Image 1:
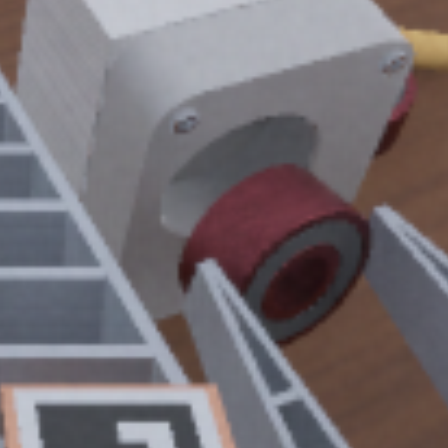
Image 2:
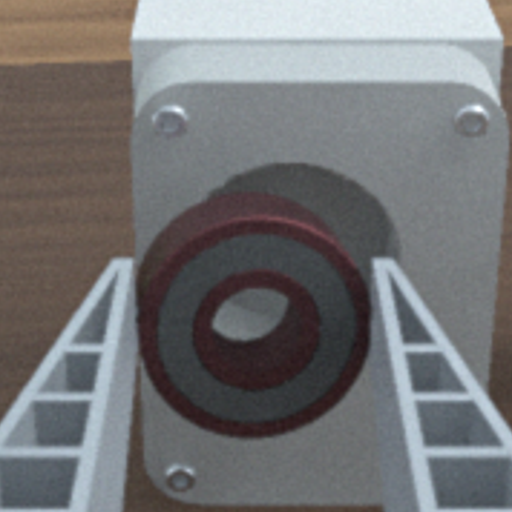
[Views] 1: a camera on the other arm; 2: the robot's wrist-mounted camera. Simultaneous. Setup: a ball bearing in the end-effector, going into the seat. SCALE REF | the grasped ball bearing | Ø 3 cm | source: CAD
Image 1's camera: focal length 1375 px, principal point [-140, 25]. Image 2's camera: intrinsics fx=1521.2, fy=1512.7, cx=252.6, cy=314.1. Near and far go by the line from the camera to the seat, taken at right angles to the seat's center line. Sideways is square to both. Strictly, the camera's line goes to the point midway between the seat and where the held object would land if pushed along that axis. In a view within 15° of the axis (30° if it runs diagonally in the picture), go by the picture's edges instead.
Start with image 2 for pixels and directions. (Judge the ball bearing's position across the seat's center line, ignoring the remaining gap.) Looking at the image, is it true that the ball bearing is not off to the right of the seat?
Yes
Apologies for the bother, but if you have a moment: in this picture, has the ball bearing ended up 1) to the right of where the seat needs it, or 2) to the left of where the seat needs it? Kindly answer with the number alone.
2
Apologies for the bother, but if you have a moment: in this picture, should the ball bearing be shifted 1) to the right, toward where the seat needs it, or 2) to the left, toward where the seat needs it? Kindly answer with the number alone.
1
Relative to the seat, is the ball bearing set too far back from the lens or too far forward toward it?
Too far forward toward the lens, 1.6 mm.
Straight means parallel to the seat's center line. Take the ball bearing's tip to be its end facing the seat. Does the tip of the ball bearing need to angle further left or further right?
Further right
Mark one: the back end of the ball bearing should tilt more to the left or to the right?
left
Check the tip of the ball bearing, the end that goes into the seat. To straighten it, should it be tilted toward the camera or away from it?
Toward the camera
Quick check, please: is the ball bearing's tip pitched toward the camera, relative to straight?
No
